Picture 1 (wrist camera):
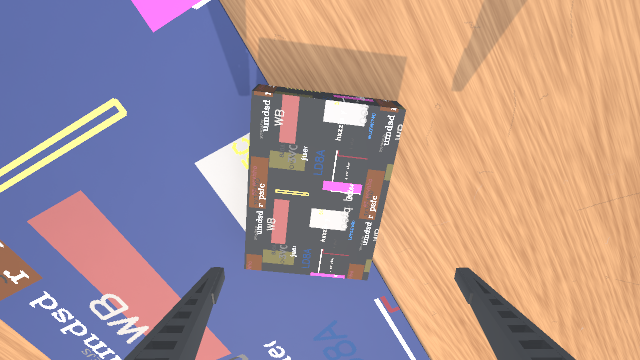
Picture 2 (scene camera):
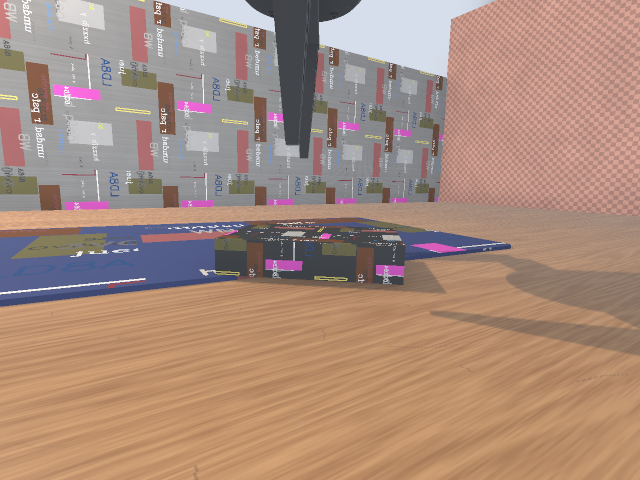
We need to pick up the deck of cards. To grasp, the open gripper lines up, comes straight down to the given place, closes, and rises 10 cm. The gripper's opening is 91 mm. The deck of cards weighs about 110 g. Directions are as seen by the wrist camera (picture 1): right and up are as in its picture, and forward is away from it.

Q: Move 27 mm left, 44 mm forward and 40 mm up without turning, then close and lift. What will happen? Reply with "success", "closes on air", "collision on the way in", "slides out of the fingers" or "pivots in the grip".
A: collision on the way in

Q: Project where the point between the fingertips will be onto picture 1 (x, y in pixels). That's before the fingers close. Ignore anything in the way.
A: (284, 174)

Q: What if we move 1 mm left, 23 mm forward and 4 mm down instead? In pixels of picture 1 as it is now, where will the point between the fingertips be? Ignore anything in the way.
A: (334, 267)

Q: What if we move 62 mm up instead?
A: (340, 115)

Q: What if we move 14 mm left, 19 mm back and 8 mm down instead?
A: (302, 312)

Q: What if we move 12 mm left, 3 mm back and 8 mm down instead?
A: (308, 295)

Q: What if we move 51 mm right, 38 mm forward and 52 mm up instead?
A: (436, 149)

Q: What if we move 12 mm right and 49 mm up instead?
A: (370, 147)

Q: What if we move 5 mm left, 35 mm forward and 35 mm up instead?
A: (326, 182)
